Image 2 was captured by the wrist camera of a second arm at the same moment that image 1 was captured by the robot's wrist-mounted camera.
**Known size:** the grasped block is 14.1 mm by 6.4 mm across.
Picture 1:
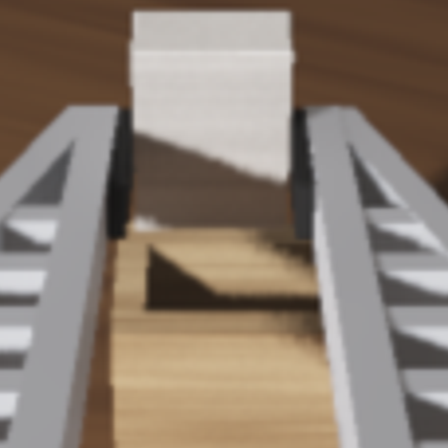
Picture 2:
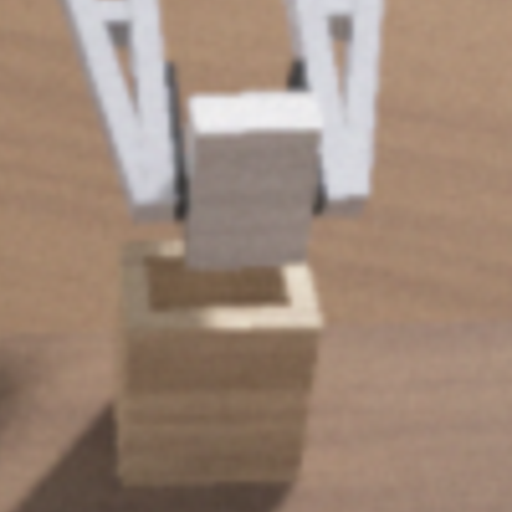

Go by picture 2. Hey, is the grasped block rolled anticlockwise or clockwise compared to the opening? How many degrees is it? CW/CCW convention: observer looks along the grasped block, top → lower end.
0 degrees

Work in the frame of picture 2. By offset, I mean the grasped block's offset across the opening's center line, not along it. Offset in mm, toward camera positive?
1.4 mm

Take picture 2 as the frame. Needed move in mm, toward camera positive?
-1.4 mm

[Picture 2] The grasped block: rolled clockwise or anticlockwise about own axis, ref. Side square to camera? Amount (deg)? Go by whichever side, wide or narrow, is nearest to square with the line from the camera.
anticlockwise, 12 degrees
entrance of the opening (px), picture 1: [235, 276]
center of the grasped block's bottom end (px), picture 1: [211, 208]
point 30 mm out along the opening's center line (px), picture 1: [239, 23]
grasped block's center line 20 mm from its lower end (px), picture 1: [212, 38]
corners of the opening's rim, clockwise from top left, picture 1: [147, 242], [322, 244], [326, 312], [143, 311]
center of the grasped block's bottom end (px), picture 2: [242, 249]
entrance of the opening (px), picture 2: [217, 281]
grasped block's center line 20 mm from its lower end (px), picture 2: [255, 117]
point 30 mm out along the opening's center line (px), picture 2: [233, 86]
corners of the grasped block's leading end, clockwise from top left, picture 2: [181, 233], [296, 230], [305, 266], [187, 270]
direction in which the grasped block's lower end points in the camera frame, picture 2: [0.01, 0.80, 0.60]
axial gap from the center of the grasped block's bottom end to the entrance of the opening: 7.0 mm
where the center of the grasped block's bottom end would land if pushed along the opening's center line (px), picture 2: [238, 292]
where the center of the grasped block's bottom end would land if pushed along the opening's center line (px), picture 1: [210, 263]

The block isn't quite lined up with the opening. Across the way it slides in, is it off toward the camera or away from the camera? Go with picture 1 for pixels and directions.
away

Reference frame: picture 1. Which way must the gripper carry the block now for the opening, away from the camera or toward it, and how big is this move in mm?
Toward the camera, 1.9 mm.
